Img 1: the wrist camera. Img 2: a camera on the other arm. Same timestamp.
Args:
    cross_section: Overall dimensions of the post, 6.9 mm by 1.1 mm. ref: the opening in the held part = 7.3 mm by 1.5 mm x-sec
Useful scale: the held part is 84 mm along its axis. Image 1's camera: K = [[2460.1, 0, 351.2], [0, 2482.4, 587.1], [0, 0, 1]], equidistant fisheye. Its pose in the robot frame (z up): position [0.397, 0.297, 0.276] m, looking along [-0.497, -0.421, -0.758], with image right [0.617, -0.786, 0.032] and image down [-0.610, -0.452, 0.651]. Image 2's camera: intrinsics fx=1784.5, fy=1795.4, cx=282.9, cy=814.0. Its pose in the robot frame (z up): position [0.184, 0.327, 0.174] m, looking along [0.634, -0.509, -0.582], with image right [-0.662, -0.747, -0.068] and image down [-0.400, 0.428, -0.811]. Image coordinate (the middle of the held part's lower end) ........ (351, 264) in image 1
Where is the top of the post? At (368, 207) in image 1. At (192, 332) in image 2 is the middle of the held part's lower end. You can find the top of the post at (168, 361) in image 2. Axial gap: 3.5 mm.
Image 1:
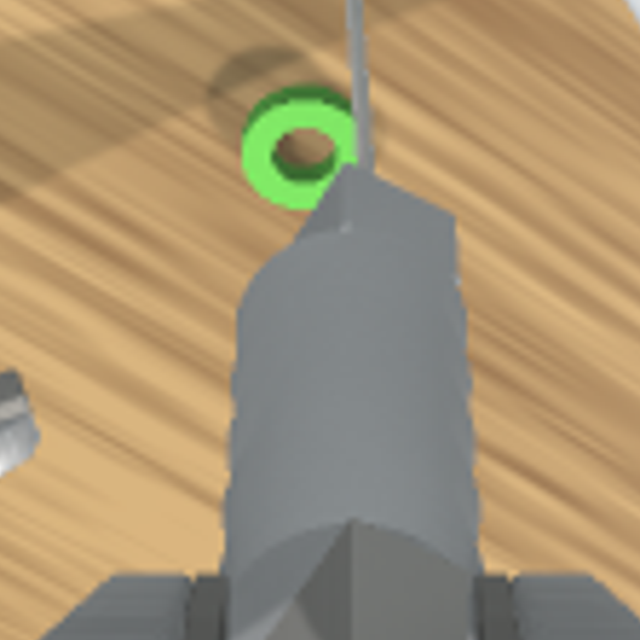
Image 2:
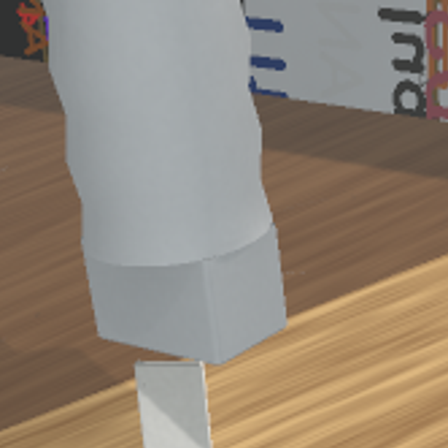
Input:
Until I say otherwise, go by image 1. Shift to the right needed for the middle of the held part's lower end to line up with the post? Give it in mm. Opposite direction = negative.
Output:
1.6
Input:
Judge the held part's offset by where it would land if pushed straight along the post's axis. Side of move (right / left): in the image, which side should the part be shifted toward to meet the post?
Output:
Right
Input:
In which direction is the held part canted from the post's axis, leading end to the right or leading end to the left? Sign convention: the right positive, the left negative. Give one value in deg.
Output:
1.7
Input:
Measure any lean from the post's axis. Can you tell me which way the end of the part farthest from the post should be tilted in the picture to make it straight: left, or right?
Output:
Right
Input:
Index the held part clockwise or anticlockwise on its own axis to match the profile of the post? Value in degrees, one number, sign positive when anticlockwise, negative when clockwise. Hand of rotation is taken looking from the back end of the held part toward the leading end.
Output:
29.7
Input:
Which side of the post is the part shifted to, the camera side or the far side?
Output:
The far side, 3.0 mm.
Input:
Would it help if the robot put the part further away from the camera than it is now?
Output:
No
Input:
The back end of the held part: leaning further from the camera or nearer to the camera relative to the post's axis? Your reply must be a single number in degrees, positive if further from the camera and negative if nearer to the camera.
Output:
-2.6
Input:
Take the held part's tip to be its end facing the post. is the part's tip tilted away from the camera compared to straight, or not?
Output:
yes
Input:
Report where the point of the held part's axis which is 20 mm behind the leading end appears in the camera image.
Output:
(351, 406)
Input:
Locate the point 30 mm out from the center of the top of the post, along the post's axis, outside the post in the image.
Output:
(384, 436)
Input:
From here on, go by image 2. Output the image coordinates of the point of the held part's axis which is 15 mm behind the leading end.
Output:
(168, 173)
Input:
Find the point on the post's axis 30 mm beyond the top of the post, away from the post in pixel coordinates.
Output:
(132, 32)
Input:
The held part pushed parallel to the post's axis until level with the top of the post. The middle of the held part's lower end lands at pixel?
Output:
(196, 367)
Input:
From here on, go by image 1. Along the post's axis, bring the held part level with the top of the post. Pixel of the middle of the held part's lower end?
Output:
(350, 240)
